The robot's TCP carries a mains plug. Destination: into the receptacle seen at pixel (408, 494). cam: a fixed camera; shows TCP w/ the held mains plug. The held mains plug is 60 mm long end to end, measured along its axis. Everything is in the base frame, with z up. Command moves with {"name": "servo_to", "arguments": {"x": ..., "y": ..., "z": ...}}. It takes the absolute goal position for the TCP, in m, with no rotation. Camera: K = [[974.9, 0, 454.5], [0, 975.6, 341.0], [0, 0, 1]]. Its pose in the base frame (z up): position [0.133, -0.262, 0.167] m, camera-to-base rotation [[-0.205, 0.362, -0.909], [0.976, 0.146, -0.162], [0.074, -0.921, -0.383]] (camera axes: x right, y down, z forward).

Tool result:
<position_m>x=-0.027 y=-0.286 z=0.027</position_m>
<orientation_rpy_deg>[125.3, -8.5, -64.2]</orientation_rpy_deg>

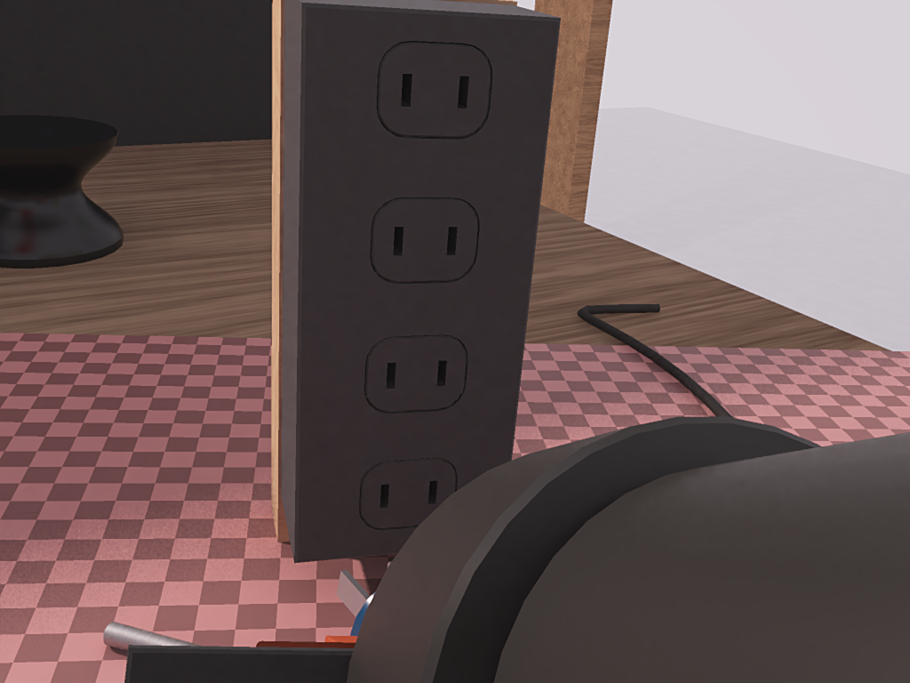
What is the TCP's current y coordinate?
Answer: -0.286 m
